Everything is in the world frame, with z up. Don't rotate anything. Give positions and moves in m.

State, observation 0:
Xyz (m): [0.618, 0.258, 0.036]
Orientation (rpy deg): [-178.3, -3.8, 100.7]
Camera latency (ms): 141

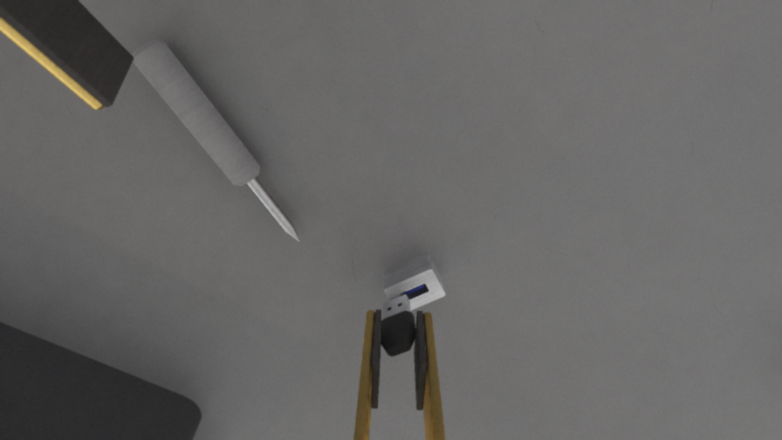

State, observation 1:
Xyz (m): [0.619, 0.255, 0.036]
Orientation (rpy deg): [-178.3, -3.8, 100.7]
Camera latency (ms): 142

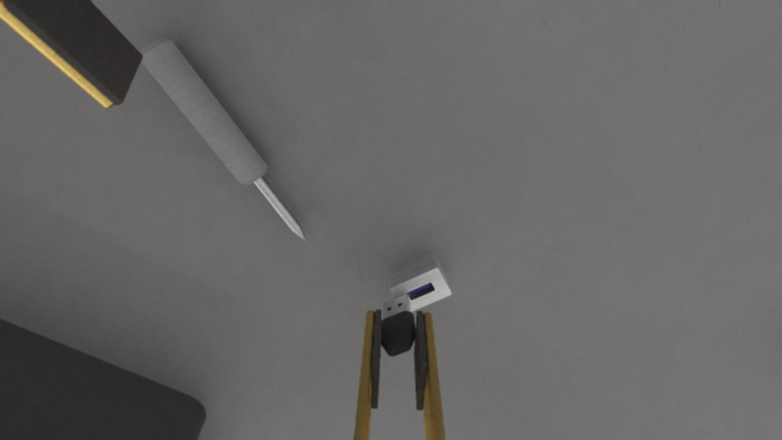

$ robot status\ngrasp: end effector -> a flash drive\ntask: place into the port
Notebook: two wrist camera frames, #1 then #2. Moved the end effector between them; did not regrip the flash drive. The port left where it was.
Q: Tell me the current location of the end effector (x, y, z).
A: [0.619, 0.255, 0.036]

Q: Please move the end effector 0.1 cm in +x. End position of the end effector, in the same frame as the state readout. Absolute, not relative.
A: [0.620, 0.255, 0.036]

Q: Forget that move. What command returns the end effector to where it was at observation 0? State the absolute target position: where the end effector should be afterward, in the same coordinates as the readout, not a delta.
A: [0.618, 0.258, 0.036]
